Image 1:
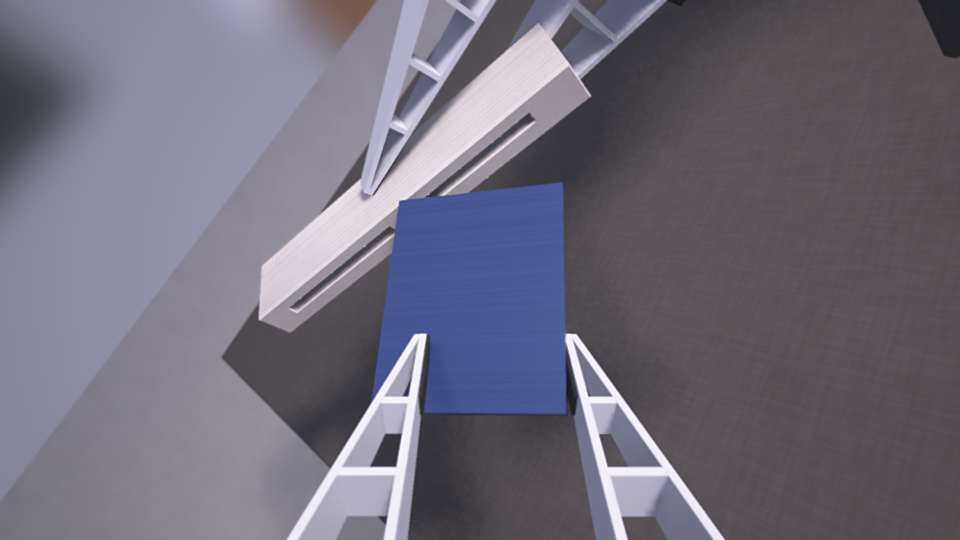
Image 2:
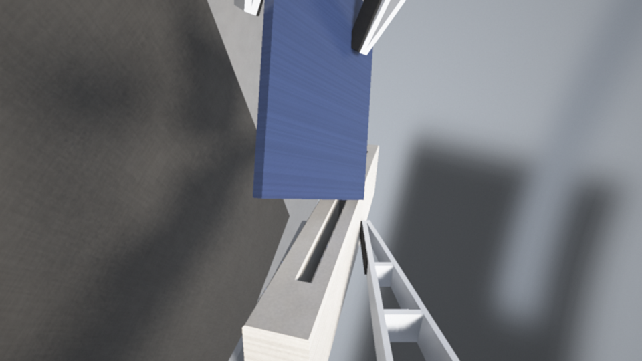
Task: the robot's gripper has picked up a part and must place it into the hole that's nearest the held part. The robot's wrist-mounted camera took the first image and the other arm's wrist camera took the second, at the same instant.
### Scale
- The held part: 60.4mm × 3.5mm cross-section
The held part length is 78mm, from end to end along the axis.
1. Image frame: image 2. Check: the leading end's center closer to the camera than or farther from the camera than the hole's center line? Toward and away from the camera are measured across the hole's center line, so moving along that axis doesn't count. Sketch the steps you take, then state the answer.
Image 2: leading end at (319, 199), hole at (328, 227)
Image 1: leading end at (478, 194), hole at (465, 171)
Let g be the gap along the axis, d the offset away from image 2's camera, and s the offset to the right in image 2
s ≈ -3.5 mm
In image 2 it looks 9.6 mm out along the axis: 0.87 g + 0.5 d + 0.01 s = 9.6
In image 1 it looks 1.5 mm across the axis (right is positive): -0.82 d - 0.58 s = 1.5
Solving: g = 10.7 mm, d = 0.6 mm
Answer: farther

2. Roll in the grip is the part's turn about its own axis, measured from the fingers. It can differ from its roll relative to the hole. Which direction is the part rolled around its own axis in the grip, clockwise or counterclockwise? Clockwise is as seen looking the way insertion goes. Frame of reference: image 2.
counterclockwise

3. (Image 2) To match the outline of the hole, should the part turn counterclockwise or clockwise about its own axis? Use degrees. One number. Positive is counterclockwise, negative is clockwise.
21

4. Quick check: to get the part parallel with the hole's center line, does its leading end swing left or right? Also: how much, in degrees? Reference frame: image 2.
1 degree right

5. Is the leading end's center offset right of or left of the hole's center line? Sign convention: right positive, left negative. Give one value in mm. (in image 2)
-3.5

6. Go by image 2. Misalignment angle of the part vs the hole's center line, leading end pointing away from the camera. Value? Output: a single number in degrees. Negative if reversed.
-24

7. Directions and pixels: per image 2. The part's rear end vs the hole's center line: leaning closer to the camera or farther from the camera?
farther
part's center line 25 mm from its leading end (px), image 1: (474, 256)
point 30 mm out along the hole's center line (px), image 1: (485, 224)
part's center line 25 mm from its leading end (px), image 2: (323, 126)
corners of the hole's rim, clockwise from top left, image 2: (339, 193), (348, 194), (310, 281), (296, 279)
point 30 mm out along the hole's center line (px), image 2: (332, 145)
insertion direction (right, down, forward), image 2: [-0.03, 0.92, 0.39]
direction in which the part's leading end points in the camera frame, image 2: [-0.06, 1.00, -0.01]
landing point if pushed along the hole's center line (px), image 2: (318, 226)
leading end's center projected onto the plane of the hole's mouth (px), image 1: (471, 176)

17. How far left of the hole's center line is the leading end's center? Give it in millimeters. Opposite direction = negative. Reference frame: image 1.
-1.5

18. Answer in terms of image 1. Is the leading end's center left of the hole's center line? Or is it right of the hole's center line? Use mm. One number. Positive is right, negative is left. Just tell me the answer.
1.5
